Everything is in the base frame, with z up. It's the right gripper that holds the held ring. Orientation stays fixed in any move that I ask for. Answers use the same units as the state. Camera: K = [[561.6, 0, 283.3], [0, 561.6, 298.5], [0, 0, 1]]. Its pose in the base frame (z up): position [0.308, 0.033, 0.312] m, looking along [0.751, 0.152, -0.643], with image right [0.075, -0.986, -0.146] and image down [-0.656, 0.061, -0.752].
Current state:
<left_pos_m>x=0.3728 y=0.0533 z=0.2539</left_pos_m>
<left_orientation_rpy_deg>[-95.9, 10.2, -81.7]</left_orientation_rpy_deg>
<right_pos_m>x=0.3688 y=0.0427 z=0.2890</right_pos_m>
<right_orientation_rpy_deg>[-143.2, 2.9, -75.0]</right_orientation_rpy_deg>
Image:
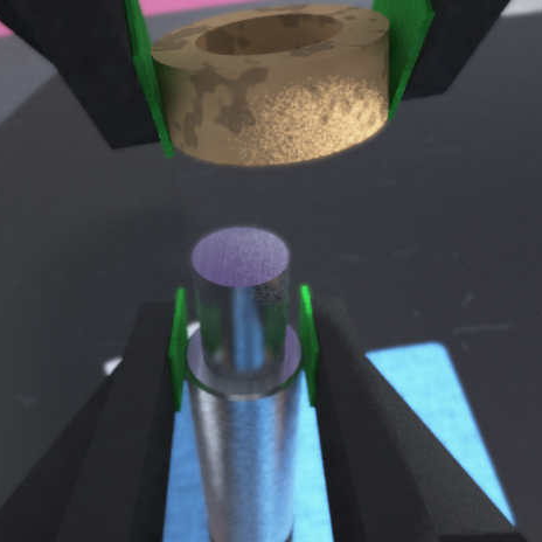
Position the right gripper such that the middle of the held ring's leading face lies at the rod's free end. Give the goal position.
x=0.3688 y=0.0503 z=0.2716
